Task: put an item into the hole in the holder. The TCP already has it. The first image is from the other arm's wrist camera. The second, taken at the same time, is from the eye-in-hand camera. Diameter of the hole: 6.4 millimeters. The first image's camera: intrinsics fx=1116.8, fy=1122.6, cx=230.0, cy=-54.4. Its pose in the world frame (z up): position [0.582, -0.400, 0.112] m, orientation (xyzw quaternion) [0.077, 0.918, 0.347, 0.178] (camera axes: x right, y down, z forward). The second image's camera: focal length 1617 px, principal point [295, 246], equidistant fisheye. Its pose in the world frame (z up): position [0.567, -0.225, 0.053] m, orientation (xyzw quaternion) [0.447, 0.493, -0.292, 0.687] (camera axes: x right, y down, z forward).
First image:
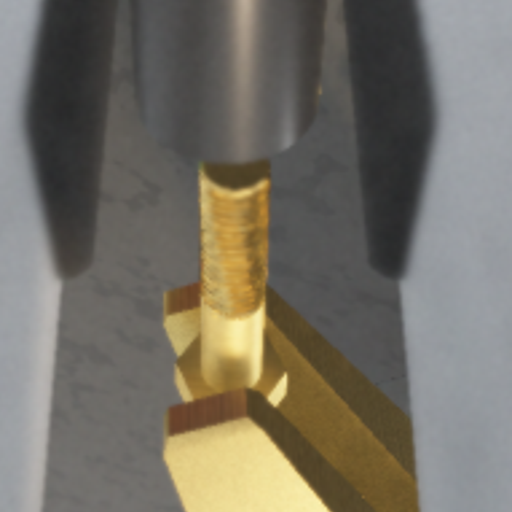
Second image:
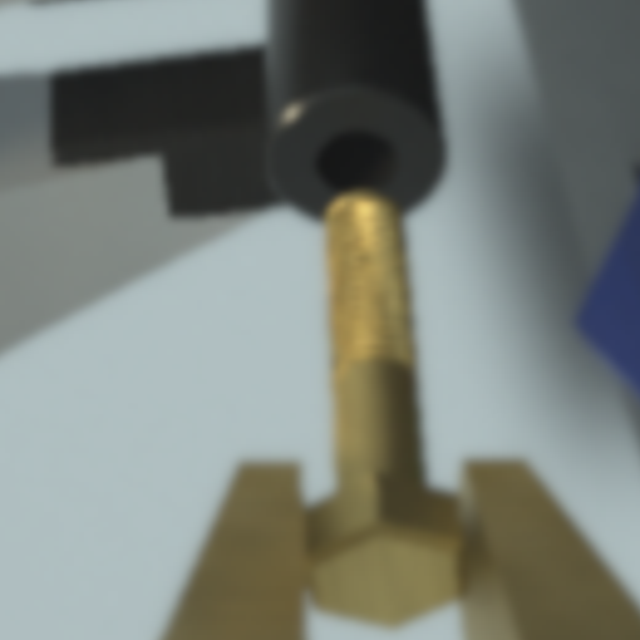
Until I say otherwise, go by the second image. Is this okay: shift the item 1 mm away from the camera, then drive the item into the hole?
Yes. It's already straight, so go ahead.

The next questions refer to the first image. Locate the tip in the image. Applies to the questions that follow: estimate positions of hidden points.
[235, 165]

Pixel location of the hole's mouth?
[226, 98]

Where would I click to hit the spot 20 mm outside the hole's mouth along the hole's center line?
[224, 264]

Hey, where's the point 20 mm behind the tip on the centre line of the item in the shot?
[232, 315]

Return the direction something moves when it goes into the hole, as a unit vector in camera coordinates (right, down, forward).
[0.01, -0.80, -0.60]

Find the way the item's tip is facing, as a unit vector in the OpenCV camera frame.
[0.01, -0.80, -0.60]

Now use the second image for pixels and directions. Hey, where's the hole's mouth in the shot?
[356, 163]

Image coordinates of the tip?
[365, 222]

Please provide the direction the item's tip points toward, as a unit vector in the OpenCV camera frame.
[-0.01, -0.66, 0.75]

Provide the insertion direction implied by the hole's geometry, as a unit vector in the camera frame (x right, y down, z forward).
[-0.01, -0.66, 0.75]

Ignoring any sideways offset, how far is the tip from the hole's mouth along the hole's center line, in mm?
8 mm

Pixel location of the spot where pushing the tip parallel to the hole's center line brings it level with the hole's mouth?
[361, 155]

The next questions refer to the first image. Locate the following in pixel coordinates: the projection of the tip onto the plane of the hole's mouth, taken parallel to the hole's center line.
[236, 95]

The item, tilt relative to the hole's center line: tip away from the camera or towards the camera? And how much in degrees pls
0.0°
